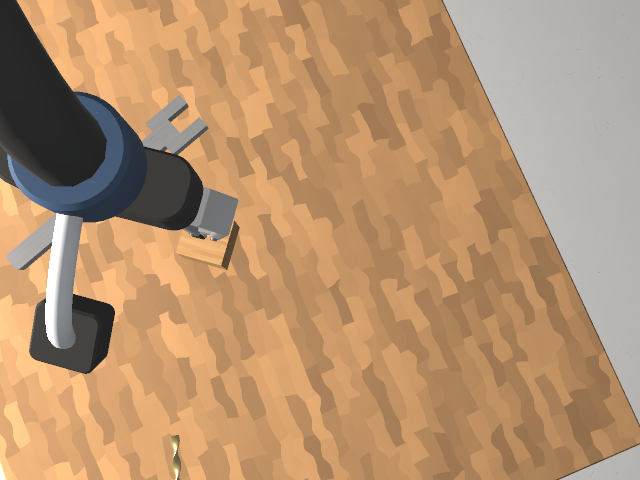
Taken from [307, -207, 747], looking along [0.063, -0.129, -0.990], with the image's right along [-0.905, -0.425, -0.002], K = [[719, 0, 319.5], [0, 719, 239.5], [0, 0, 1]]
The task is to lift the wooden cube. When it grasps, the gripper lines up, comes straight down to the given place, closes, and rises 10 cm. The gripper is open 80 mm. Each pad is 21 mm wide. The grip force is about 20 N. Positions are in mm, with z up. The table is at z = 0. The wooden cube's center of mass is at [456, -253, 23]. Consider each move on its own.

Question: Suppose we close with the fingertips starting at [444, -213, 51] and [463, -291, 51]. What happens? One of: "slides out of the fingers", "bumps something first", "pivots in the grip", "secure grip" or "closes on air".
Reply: closes on air

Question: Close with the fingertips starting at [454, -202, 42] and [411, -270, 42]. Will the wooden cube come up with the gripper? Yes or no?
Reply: No

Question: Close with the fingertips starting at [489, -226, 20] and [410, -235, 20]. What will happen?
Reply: It's held firmly, and lifts cleanly.

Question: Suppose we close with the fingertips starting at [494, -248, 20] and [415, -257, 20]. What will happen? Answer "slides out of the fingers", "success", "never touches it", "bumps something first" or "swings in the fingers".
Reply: success

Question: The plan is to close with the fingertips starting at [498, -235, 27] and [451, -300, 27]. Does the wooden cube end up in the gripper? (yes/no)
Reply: no

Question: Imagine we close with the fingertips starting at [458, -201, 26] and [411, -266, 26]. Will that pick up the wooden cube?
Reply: No
